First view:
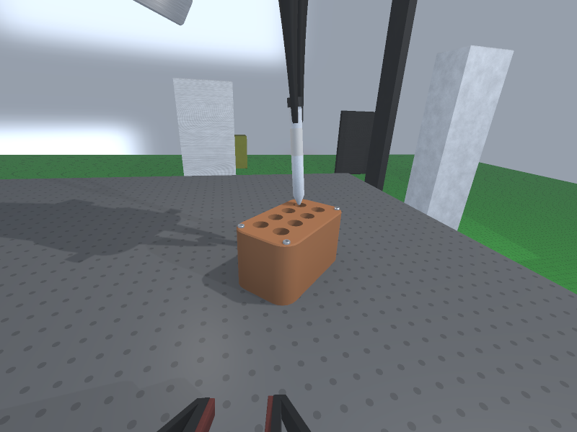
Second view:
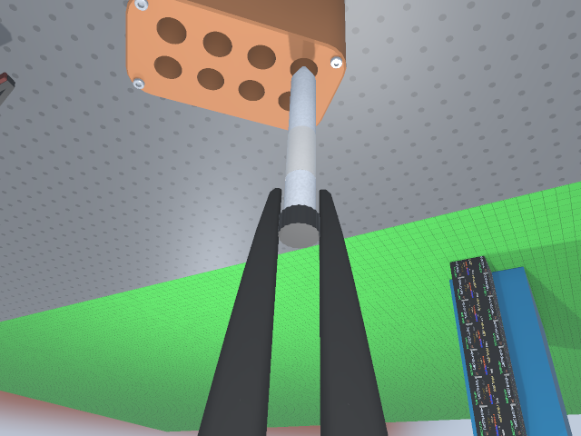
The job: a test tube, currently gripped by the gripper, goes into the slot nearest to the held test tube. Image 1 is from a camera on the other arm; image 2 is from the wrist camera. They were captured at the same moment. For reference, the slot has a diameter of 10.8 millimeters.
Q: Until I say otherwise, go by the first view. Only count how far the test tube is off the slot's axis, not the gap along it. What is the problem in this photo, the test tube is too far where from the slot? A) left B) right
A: A
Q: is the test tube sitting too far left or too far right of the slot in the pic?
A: too far left
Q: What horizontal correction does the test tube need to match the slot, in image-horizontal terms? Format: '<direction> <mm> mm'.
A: right 1 mm
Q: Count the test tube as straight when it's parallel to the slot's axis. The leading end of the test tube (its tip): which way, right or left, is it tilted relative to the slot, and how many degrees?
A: Right, 5.2°
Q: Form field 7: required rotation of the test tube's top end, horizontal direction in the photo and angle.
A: Right, 5.2°
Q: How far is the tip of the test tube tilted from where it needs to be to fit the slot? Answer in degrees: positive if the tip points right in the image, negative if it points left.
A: +5.2°
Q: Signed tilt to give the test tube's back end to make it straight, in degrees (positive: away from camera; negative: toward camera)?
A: -2.4°
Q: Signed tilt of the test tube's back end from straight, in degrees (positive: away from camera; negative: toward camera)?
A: +2.4°
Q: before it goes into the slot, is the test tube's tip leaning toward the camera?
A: yes
